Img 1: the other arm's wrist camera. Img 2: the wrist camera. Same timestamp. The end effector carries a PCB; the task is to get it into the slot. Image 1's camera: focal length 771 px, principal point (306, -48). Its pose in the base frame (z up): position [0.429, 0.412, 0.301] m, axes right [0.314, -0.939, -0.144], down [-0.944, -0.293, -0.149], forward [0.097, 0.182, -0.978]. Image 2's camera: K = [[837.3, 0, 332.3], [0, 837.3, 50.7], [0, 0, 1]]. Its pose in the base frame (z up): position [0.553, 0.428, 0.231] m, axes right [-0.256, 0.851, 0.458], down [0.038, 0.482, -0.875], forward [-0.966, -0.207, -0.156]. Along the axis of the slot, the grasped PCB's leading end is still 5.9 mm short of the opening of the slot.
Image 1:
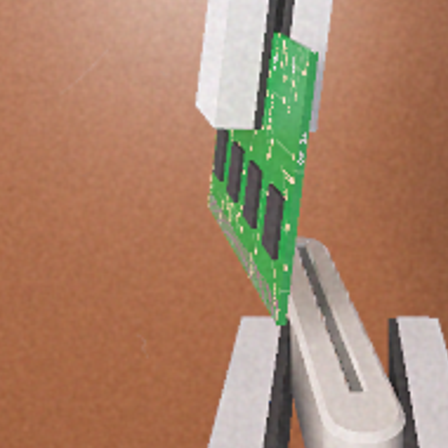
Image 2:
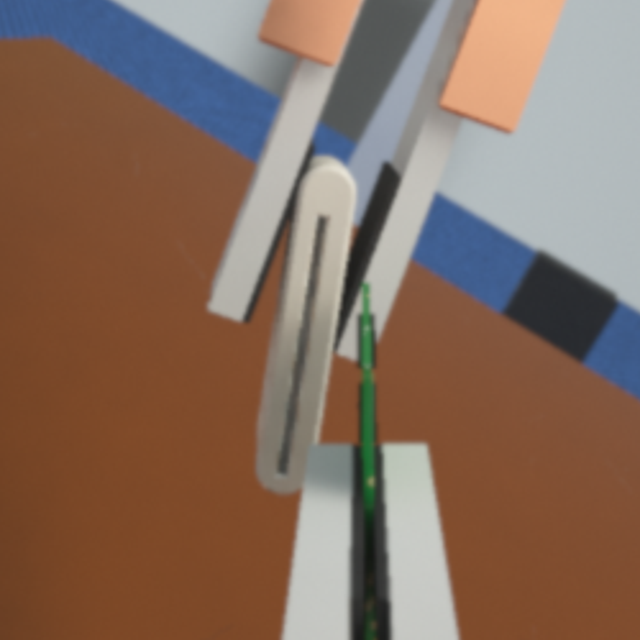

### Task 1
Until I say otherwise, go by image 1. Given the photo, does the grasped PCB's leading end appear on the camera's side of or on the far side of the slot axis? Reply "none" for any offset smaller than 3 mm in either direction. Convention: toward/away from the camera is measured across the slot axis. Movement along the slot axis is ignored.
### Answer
Far side
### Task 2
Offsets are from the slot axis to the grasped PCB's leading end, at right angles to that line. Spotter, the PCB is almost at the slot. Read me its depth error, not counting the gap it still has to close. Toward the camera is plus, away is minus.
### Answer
-8.8 mm
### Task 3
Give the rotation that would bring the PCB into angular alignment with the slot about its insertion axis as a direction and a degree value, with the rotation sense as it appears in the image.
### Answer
clockwise 10 deg
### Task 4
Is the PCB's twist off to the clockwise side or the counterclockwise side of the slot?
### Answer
counterclockwise
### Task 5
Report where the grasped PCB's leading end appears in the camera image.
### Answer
(240, 256)
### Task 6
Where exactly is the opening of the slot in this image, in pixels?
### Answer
(324, 303)
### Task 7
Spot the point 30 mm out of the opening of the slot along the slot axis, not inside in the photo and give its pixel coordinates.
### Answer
(323, 151)
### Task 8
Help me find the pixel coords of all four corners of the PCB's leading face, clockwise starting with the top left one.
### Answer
(208, 207), (214, 207), (284, 323), (275, 324)
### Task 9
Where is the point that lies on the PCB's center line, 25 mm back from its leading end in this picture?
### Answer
(254, 136)
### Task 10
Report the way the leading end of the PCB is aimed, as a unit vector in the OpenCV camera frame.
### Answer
[-0.12, 0.99, 0.01]
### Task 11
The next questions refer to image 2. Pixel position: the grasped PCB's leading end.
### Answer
(367, 415)
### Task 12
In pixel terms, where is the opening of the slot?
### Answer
(302, 346)
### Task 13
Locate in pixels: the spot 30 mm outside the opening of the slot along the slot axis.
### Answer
(311, 406)
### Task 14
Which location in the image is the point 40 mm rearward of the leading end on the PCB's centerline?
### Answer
(368, 519)
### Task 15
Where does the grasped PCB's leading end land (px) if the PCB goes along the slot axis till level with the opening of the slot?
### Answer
(363, 403)
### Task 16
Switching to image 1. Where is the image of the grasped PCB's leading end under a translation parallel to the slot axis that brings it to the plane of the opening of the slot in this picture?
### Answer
(240, 284)
